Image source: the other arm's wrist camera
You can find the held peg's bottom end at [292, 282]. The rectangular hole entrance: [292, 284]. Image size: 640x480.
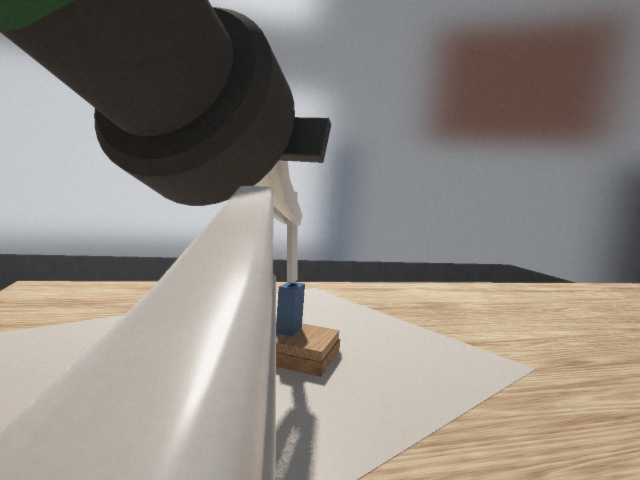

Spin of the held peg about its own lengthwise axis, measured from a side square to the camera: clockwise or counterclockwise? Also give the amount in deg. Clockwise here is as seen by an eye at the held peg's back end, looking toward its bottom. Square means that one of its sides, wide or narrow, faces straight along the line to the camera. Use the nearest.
Hard to tell from this view: somewhere between 36.0° clockwise and 3.0° clockwise. A closer look or another angle would help.

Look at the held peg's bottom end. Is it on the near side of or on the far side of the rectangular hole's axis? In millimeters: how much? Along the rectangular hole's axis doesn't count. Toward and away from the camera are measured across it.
Hard to tell from this view: probably between 2.0 mm to the near side and 10.0 mm to the far side. A closer look or another angle would help.

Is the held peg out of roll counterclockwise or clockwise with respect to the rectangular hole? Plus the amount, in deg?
Hard to tell from this view: somewhere between 16.0° clockwise and 16.0° counterclockwise. A closer look or another angle would help.

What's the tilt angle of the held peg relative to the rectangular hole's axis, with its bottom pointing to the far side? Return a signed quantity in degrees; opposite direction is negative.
-2.3
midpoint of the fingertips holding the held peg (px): [293, 219]
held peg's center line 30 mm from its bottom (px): [292, 238]
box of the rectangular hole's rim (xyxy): [286, 283, 297, 286]
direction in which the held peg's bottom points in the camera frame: [0.00, 0.99, 0.10]
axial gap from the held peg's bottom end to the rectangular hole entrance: 2.0 mm
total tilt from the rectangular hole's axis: 4.7°
